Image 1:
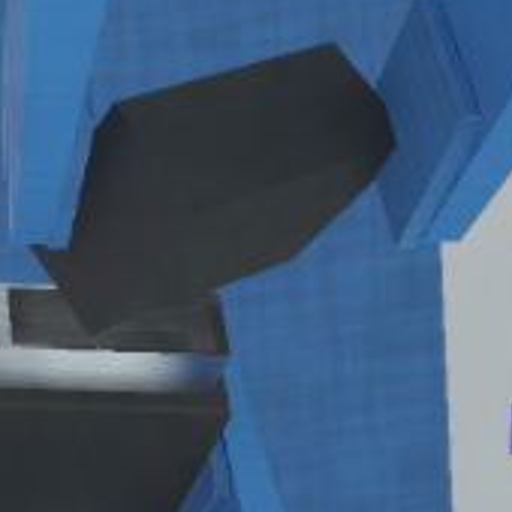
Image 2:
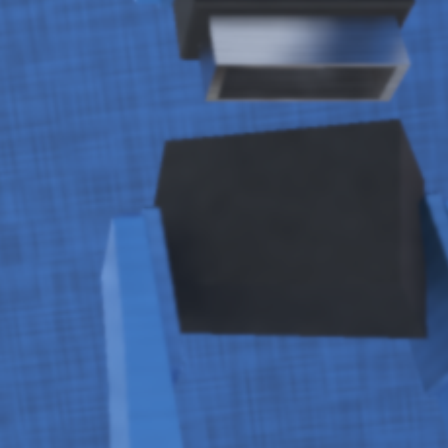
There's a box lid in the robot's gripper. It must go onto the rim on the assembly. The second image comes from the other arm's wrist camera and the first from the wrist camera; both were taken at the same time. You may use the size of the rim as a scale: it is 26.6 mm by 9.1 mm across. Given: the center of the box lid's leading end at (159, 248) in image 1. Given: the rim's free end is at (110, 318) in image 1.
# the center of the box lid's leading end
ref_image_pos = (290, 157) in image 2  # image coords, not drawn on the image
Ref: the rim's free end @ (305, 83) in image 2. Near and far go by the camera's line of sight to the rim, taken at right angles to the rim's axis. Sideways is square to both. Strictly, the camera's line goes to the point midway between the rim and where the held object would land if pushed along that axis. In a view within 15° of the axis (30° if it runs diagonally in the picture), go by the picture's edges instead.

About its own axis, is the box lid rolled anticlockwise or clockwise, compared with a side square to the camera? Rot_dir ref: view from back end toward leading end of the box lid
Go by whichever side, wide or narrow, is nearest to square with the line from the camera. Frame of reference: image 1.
clockwise

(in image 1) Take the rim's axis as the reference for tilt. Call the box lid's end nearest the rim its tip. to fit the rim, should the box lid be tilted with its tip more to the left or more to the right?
right

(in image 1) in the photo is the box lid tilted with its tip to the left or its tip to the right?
left

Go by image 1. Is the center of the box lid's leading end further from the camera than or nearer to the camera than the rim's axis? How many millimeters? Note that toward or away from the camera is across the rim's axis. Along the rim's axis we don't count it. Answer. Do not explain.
further, 3.5 mm

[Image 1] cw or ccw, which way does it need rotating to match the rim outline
cw

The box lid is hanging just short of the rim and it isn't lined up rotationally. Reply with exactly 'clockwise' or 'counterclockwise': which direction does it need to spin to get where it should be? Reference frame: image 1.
clockwise

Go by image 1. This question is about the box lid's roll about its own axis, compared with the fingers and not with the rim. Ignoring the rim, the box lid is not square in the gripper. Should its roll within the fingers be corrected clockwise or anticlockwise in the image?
Clockwise

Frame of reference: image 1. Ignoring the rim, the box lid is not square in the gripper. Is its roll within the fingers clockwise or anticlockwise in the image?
Anticlockwise

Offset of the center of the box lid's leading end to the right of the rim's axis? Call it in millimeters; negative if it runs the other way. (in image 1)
2.2

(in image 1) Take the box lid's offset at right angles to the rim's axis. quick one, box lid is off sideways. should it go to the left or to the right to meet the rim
to the left

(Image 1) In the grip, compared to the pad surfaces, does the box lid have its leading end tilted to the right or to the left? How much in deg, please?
left, 17°
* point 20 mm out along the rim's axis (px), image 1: (150, 211)
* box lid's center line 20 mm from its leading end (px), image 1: (256, 136)
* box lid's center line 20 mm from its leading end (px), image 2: (279, 292)
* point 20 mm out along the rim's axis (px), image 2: (334, 211)
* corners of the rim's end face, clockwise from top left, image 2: (216, 64), (410, 64), (389, 101), (205, 101)
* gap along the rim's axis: 10.7 mm
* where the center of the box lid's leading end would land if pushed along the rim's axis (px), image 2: (277, 92)
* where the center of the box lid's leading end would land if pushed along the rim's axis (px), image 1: (136, 303)

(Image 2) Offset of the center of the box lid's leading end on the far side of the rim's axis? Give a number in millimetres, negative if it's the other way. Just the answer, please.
1.0

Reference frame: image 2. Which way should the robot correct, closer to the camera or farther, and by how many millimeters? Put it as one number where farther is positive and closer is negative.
-1.0 mm
